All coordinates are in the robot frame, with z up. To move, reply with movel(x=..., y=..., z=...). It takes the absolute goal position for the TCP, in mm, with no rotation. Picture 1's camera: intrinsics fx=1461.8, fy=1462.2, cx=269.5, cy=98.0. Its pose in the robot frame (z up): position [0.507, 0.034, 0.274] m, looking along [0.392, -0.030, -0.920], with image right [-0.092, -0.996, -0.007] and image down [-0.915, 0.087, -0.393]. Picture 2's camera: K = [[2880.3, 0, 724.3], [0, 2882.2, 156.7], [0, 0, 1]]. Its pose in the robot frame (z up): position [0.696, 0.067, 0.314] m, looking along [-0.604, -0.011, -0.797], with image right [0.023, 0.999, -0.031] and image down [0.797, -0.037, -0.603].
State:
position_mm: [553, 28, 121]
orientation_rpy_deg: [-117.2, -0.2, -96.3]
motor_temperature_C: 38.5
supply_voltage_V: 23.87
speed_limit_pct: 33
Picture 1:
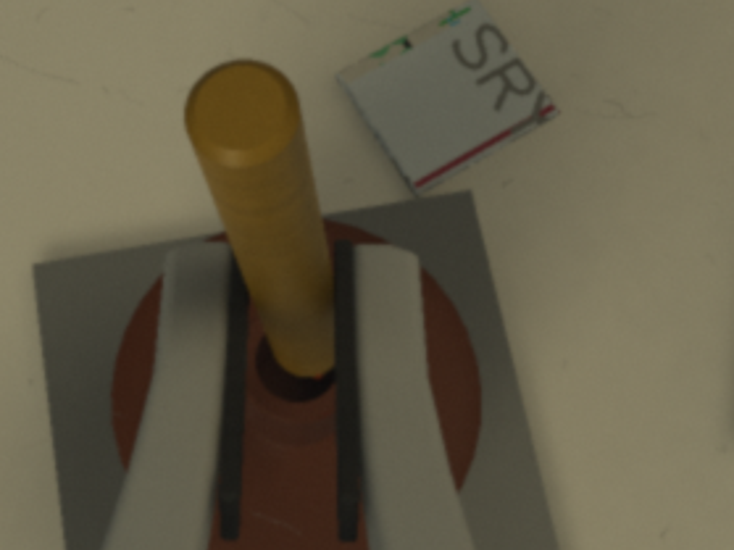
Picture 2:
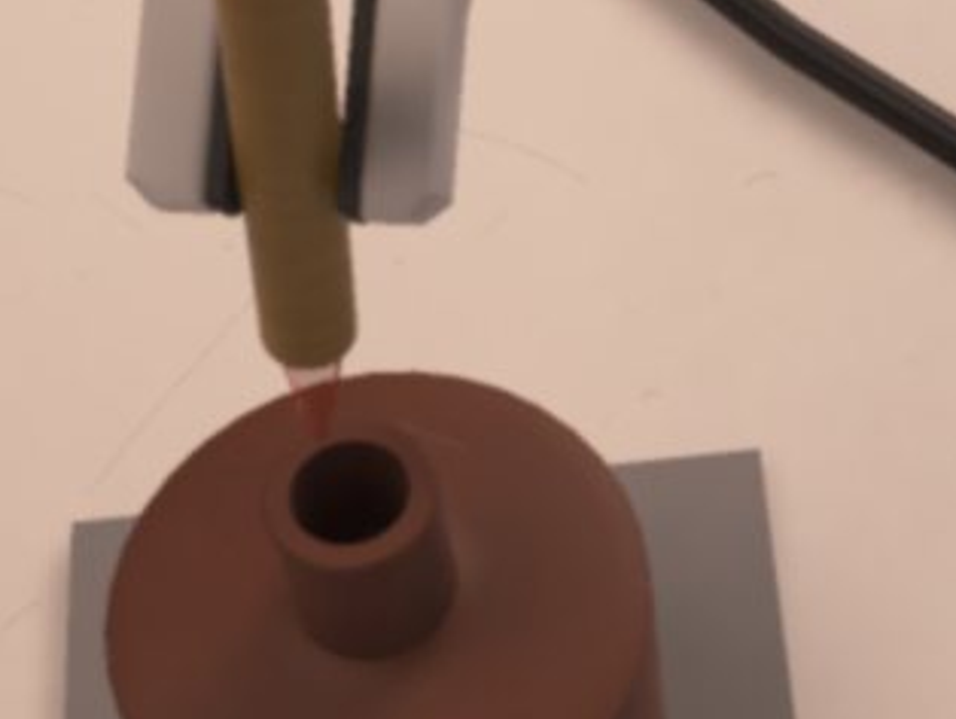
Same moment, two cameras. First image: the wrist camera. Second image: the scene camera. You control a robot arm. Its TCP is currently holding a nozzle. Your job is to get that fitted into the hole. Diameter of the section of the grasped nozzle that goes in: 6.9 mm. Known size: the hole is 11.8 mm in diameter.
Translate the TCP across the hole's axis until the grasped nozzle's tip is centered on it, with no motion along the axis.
movel(x=556, y=30, z=121)
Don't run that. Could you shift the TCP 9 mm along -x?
movel(x=544, y=28, z=121)
